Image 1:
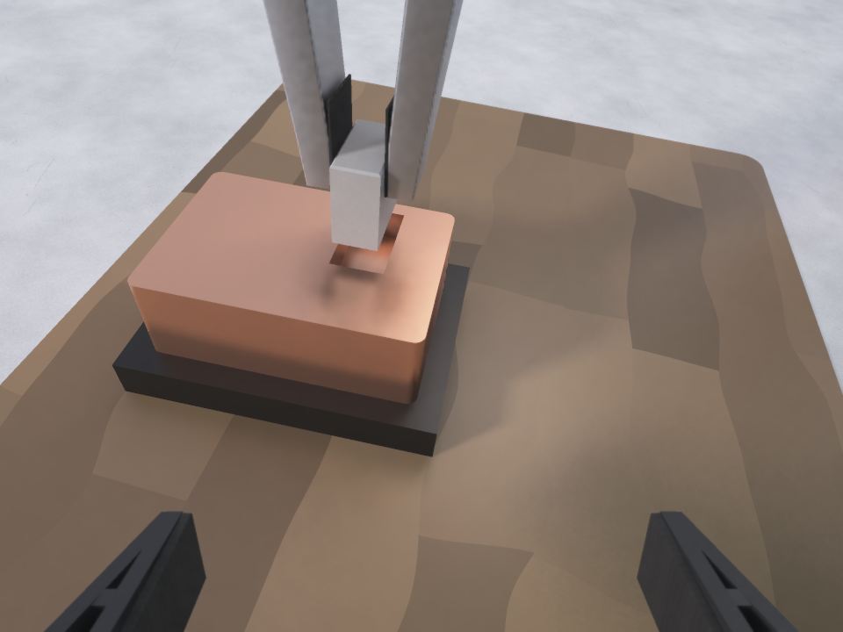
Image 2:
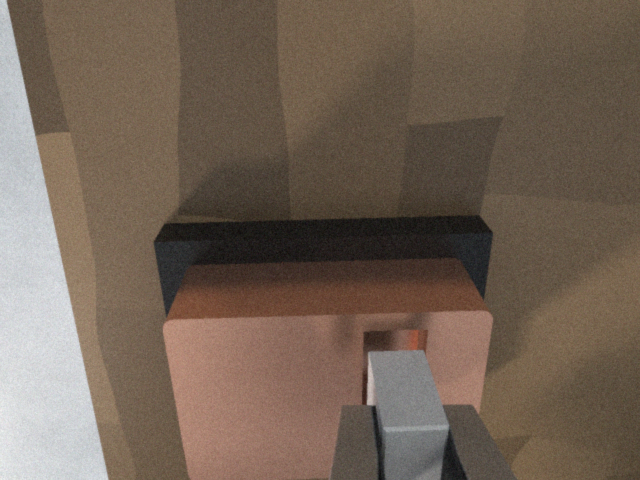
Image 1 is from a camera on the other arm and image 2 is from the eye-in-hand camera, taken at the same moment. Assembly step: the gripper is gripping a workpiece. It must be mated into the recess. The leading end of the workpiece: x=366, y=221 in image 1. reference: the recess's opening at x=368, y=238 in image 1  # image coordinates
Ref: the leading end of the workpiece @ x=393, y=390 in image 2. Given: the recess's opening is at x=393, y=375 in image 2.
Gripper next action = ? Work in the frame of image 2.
It's lined up and straight, so guide it straight in.
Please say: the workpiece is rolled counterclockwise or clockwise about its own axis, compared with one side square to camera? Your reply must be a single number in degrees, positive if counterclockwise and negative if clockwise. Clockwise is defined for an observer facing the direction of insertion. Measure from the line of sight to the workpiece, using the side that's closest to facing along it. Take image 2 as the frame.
-12
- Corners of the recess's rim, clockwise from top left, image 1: x=355, y=206, x=404, y=215, x=383, y=274, x=328, y=263
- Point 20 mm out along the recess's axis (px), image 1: x=369, y=185
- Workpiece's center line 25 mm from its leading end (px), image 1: x=367, y=150
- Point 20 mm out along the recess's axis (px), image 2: x=405, y=430
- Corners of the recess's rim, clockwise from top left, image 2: x=363, y=331, x=427, y=329, x=420, y=416, x=361, y=417
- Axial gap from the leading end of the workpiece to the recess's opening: 6.4 mm
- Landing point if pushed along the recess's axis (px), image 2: x=389, y=374
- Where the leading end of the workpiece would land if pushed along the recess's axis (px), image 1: x=365, y=237
